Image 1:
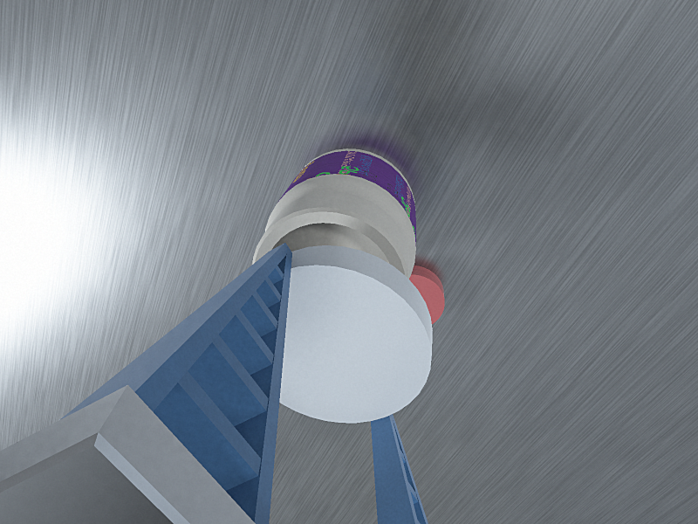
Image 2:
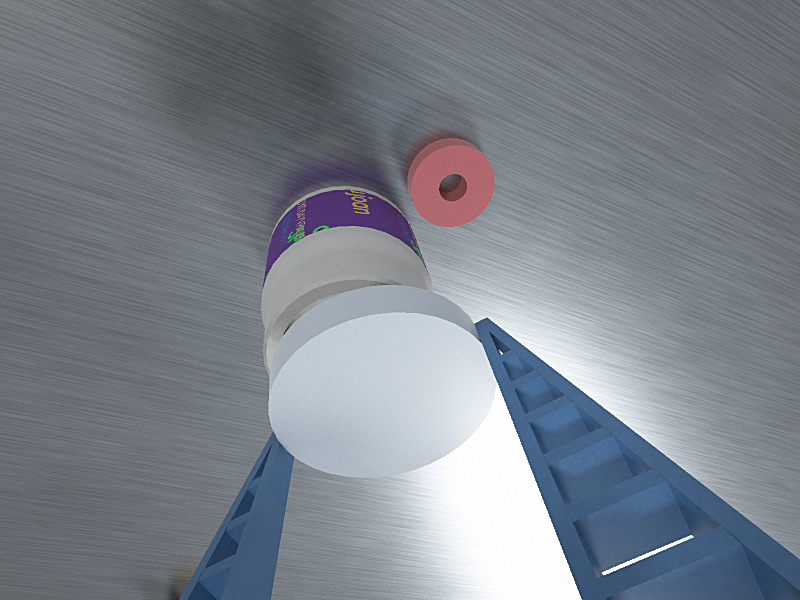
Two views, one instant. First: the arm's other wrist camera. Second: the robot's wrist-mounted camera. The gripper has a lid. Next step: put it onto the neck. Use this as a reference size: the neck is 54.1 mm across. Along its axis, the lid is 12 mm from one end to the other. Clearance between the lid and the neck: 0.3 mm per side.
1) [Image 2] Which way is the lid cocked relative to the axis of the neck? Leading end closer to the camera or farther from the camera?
Closer

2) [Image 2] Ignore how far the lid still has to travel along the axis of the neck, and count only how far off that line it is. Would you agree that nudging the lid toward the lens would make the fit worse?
Yes

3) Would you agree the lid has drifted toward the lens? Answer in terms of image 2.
Yes

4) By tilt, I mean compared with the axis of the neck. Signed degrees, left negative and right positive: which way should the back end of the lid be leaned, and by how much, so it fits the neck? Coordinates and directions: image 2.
-2°

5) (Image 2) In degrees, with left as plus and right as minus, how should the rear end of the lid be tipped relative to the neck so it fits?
+2°
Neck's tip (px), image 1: (328, 283)
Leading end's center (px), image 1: (337, 327)
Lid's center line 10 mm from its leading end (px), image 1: (331, 348)
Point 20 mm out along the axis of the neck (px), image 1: (317, 316)
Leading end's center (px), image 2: (379, 373)
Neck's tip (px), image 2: (354, 354)
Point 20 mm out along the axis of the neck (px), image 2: (359, 399)
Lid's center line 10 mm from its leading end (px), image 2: (385, 400)
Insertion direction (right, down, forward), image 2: [-0.14, -0.53, 0.84]
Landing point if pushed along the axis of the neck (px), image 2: (373, 337)
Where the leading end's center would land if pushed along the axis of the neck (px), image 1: (344, 299)
